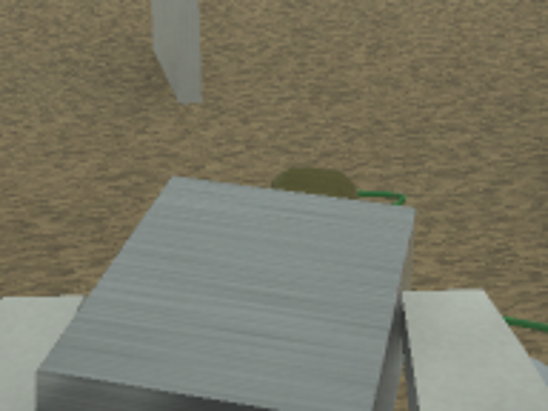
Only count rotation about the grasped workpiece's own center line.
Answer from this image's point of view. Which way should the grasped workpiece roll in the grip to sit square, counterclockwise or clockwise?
Counterclockwise
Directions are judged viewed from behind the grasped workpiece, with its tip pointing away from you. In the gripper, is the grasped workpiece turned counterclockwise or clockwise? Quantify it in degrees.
Clockwise, 4.2 degrees
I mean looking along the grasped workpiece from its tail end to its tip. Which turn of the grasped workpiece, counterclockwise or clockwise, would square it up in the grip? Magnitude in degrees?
Counterclockwise, 4.2 degrees
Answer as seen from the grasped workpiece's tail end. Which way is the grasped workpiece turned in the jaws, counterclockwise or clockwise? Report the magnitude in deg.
Clockwise, 4.2 degrees
